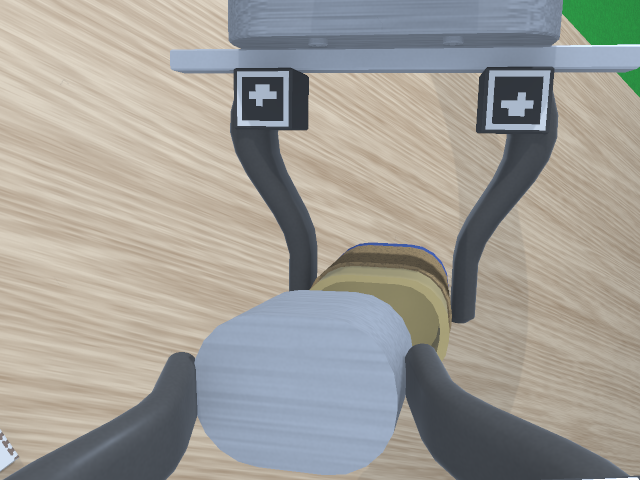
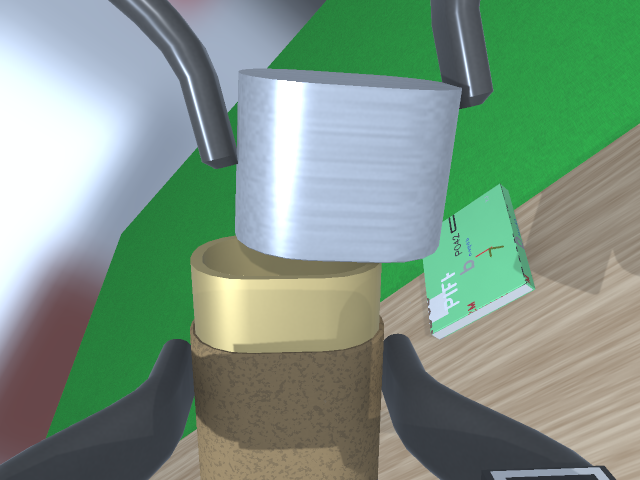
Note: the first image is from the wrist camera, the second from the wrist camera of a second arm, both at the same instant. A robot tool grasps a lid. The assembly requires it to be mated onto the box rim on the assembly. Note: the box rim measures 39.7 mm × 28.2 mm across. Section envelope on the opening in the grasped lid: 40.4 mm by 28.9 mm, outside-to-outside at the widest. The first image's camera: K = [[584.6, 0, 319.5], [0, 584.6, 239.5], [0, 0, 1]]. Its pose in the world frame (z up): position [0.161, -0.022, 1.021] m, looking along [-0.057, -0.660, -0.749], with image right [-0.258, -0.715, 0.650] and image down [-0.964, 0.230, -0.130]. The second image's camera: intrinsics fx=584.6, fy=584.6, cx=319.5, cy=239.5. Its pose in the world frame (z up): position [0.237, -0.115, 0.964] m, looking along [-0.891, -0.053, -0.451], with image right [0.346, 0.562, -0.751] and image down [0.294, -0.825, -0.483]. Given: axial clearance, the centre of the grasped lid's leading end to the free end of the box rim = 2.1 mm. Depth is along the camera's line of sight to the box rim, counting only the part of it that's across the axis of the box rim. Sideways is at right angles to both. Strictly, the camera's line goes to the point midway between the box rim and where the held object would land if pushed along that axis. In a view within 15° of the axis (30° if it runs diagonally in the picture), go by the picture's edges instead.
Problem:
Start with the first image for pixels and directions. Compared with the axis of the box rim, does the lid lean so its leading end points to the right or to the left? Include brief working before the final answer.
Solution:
Leading end at [328, 352]
30 mm back along its center line: [295, 389]
If it were straight, that would be at [303, 394]
The difference has a component of 10.0 px to the left
At about 4.71 px/mm, that's 10.0 / 4.71 = 2.1 mm
Its tail end leans asin(2.1 / 30) = 4° that way, so its leading end points to the right
Answer: Right
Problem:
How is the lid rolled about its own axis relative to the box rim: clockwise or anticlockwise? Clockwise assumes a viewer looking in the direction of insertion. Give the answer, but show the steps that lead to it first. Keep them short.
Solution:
Across its leading end, its midline runs from [248, 347] to [413, 358]
Matched to the box rim, that would run from [248, 344] to [413, 361]
So it's rolled about 2° anticlockwise
Answer: Anticlockwise
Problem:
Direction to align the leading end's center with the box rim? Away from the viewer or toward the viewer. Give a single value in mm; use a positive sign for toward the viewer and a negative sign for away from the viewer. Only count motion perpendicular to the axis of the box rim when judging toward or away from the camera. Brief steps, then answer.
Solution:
The first image: leading end at [328, 352], box rim at [371, 329]
The second image: leading end at [336, 234], box rim at [286, 253]
Let g be the gap along the axis, d the offset away from the first image's camera, and s the offset to the right in the first image
s ≈ -7.5 mm
In the first image it looks 9.9 mm out along the axis: 0.28 g + 0.96 d + 0.08 s = 9.9
In the second image it looks 4.1 mm out along the axis: 0.94 g + 0.31 d + 0.13 s = 4.1
Solving: g = 2.0 mm, d = 10.4 mm
Answer: 10.4
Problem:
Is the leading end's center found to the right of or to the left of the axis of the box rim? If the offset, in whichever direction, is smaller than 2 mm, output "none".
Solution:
Left
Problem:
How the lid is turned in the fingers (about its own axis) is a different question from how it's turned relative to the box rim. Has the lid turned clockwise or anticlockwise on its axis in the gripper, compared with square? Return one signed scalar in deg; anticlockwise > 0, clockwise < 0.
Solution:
-1
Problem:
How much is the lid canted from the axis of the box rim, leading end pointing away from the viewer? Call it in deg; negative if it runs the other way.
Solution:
0
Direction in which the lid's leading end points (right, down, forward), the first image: [0.25, -0.07, 0.97]
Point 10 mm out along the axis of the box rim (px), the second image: [286, 207]
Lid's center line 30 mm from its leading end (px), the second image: [348, 95]
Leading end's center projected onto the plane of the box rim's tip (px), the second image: [336, 243]
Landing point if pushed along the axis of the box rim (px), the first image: [329, 350]
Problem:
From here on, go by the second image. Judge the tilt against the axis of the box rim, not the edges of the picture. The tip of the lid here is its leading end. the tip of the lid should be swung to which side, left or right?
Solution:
right
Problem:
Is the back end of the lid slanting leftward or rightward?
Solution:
It slants rightward.
